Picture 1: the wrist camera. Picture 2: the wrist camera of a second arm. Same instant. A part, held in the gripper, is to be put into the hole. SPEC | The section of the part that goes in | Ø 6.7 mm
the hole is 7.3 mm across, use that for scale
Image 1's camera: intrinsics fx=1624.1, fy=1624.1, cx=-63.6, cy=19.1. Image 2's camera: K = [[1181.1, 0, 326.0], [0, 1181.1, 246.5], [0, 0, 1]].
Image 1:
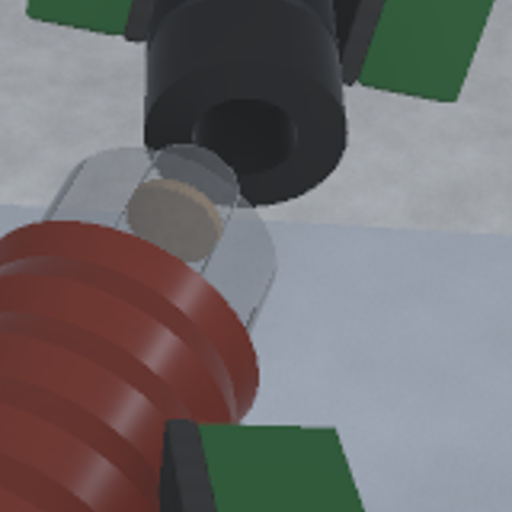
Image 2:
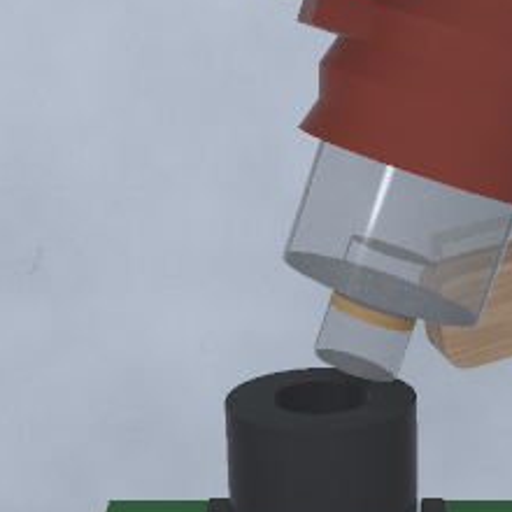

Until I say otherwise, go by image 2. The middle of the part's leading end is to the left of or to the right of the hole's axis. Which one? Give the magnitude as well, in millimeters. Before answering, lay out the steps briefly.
Tip at x=354, y=364, hole at x=320, y=396
Gap along the axis ≈ 1.2 mm
Pushed straight in, it lands at x=354, y=380
Its miss has a component of 34.5 px to the right
Scale that way ≈ 13.28 px/mm
Offset = 34.5 / 13.28 = 2.6 mm
Answer: Right, 2.6 mm
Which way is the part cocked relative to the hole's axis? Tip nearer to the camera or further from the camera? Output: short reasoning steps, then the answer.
If it were straight, the part would be seen about 72° from end-on
It's seen about 76° from end-on
Its back end leans 76 - 72 = 4° further from the camera, so its tip points nearer to the camera
Answer: Nearer
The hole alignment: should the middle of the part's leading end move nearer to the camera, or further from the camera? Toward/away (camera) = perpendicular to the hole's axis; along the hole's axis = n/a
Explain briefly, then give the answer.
Image 2: tip at x=354, y=364, hole at x=320, y=396
Image 1: tip at x=195, y=178, hole at x=244, y=137
Let g be the gap along the axis, d the offset away from image 2's camera, and s the offset to the right in image 2
s ≈ 2.6 mm
In image 2 it looks 2.4 mm out along the axis: 0.94 g + 0.33 d - 0.01 s = 2.4
In image 1 it looks 2.9 mm out along the axis: 0.68 g + 0.7 d - 0.21 s = 2.9
Solving: g = 1.3 mm, d = 3.7 mm
Answer: Nearer
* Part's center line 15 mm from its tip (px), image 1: x=118, y=325
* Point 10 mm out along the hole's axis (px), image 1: x=249, y=241
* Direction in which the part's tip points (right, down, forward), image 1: [0.45, -0.57, 0.69]
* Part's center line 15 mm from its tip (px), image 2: x=417, y=179
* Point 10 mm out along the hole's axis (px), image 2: x=316, y=264
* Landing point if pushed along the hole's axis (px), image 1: x=195, y=166
